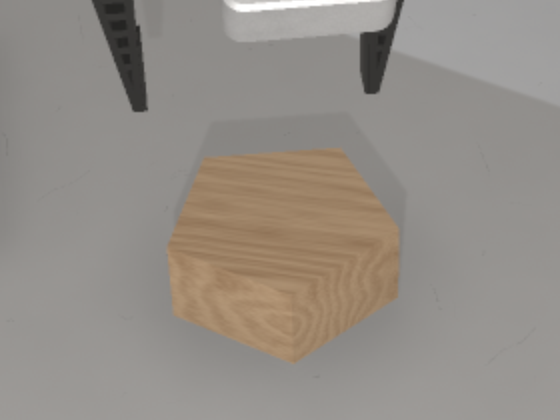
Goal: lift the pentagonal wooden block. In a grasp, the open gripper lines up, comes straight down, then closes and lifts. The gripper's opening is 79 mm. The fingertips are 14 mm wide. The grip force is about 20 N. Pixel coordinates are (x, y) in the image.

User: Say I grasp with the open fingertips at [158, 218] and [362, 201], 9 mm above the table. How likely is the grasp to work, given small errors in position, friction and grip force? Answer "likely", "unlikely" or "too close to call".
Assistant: likely
